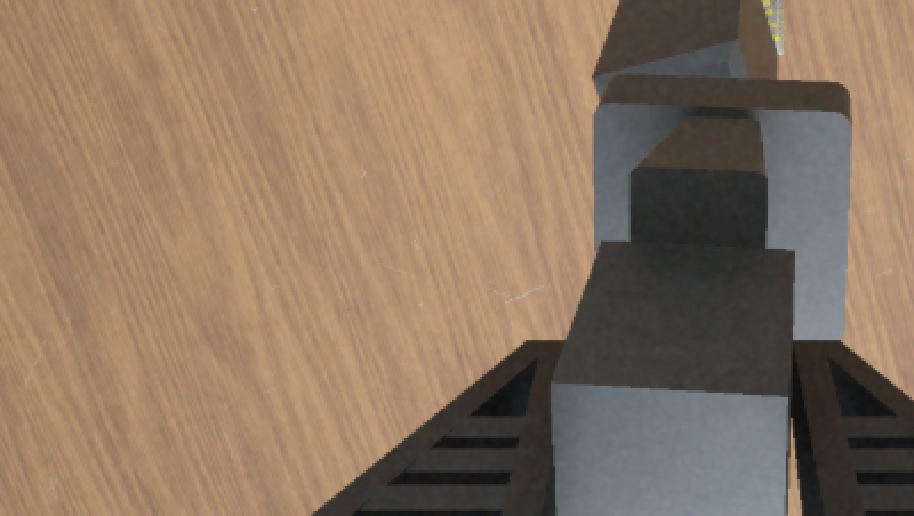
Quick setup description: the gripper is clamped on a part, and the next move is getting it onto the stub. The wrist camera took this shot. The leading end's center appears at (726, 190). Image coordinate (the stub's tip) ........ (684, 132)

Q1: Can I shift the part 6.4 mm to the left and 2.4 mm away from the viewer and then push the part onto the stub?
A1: Not yet. Tilt the part's tail end 2° to the right, pivoting on its leading end. Roll it 17° anticlockwise, as seen from its tail end. Then make that move, and guide it straight on.
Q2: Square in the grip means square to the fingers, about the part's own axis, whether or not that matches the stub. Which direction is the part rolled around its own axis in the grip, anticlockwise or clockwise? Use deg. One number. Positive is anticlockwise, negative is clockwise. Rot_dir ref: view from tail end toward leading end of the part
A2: 0
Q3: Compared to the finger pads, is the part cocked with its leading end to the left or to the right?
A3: Right
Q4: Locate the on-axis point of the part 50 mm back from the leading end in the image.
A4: (685, 422)
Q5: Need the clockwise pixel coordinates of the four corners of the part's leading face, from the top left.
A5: (606, 72), (851, 81), (843, 304), (609, 291)
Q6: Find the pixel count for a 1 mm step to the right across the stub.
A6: 7.0
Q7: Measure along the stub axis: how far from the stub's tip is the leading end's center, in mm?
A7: 21.2 mm
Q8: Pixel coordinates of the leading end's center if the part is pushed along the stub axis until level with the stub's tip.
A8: (731, 122)
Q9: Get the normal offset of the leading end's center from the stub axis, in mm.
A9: 6.9 mm
